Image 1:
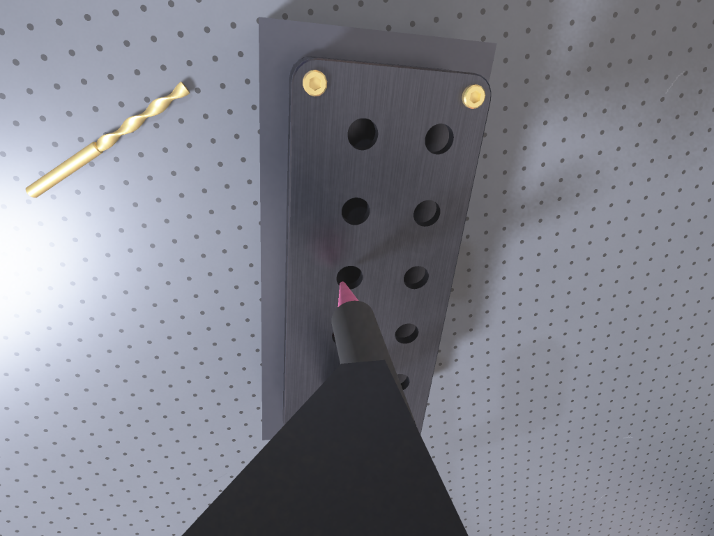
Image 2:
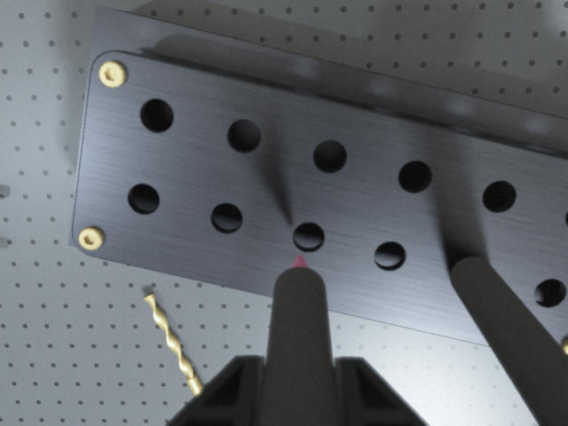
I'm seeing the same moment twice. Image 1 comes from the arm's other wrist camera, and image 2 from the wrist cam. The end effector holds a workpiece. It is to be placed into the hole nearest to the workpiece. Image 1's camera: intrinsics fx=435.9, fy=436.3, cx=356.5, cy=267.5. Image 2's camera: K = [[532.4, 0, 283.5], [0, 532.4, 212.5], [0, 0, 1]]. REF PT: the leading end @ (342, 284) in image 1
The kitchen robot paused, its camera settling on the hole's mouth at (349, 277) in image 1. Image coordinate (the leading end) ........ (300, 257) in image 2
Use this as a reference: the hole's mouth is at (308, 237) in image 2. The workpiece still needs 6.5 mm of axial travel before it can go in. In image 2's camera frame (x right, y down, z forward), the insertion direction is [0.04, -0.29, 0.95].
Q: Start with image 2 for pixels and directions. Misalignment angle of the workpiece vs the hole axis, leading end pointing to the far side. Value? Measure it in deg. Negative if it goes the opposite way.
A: 0
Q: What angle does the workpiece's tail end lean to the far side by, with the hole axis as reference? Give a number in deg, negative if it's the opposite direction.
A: 0
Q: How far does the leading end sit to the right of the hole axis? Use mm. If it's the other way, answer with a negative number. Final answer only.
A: -2.1
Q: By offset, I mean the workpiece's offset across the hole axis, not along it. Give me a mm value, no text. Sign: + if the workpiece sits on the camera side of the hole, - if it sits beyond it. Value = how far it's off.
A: -2.8
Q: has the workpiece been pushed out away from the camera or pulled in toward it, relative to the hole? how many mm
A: pushed out away from the camera, 2.8 mm
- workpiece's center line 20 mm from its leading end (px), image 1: (354, 323)
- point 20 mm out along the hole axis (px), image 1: (361, 313)
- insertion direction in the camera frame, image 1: [-0.17, -0.45, 0.88]
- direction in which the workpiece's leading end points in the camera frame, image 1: [-0.17, -0.45, 0.88]
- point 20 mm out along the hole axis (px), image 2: (309, 269)
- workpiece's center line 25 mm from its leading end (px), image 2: (299, 305)
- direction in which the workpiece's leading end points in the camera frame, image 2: [0.03, -0.29, 0.96]
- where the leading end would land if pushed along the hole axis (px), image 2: (300, 248)
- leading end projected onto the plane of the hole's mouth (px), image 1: (339, 273)
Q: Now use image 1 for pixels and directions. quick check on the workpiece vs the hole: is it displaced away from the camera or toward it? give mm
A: toward the camera, 2.4 mm
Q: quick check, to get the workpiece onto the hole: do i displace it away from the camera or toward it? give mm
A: away from the camera, 2.4 mm
